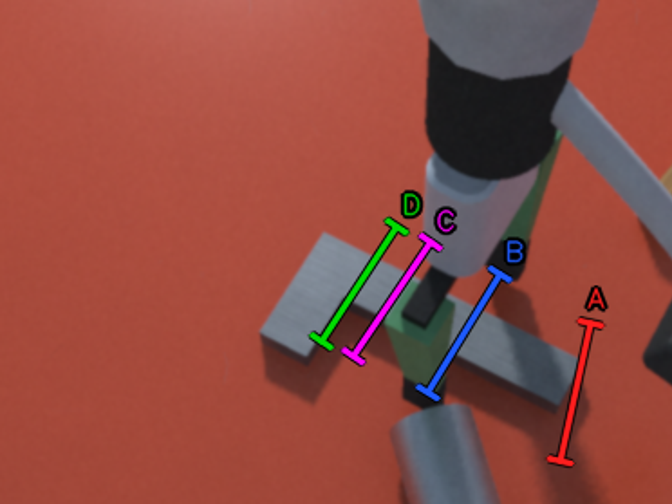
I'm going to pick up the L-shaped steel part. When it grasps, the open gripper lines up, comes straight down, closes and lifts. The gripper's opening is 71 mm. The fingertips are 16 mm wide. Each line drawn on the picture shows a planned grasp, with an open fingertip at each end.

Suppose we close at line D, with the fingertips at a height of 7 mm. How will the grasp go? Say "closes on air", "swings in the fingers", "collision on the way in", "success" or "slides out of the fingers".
collision on the way in
